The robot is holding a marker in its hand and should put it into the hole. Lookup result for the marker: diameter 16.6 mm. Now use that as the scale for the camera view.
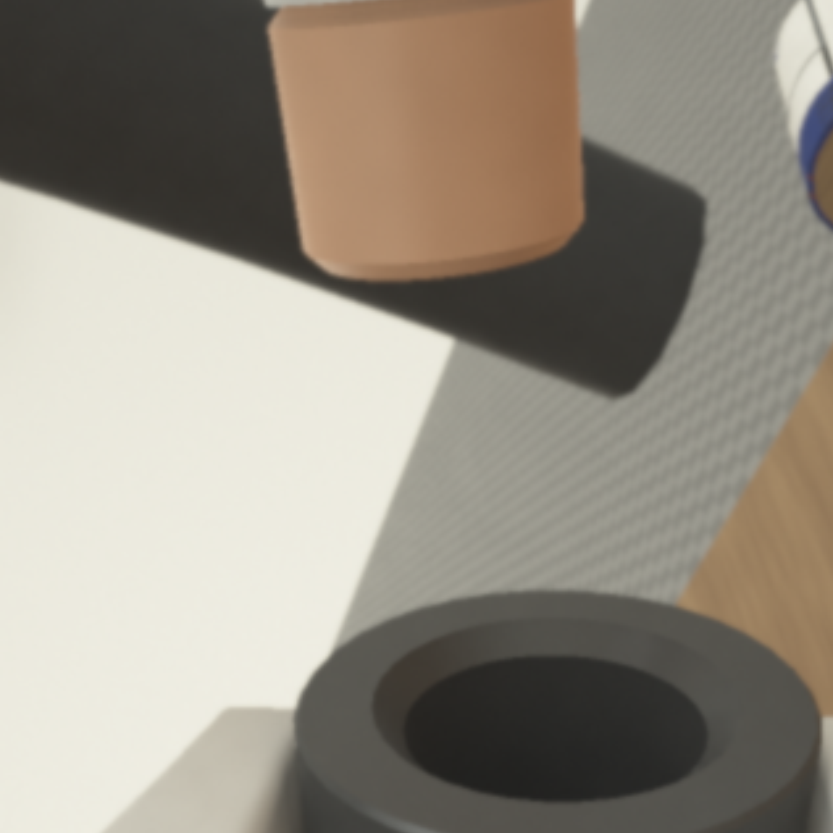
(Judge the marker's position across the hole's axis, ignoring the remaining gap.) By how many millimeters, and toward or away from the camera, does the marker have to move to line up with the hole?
14.1 mm toward the camera.
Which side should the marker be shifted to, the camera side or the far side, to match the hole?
The camera side, 14.1 mm.
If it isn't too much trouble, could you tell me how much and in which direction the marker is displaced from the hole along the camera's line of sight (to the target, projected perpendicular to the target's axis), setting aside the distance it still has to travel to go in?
14.1 mm away from the camera
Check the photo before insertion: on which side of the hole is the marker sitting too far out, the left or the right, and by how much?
The left, 6.9 mm
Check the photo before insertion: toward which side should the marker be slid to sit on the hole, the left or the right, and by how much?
The right, 6.9 mm
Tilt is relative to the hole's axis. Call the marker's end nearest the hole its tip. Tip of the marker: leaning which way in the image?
Right
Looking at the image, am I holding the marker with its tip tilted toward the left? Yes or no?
No
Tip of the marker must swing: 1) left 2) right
1
